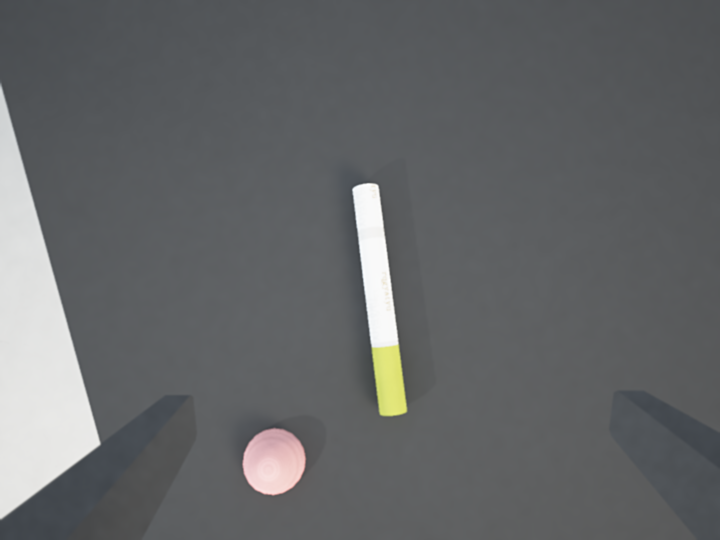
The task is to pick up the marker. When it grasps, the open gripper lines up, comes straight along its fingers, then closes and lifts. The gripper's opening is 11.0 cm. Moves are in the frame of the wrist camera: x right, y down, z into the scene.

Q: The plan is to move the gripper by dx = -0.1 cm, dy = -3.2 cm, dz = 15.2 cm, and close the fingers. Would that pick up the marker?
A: No.

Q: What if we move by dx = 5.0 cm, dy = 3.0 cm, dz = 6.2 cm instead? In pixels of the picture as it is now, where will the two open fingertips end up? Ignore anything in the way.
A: (374, 439) and (648, 436)

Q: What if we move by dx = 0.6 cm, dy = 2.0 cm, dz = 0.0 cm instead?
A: (218, 490) and (635, 487)

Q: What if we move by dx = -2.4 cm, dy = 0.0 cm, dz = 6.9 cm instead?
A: (198, 361) and (460, 358)

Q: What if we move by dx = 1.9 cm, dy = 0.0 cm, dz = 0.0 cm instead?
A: (267, 414) and (684, 410)

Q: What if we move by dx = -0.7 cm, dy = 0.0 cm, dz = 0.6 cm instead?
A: (177, 408) and (574, 404)

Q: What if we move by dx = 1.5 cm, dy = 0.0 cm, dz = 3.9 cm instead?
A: (278, 378) and (591, 375)

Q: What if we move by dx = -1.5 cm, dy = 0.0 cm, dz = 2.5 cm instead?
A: (176, 390) and (520, 386)

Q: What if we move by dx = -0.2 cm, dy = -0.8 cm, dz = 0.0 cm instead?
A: (188, 384) and (604, 379)
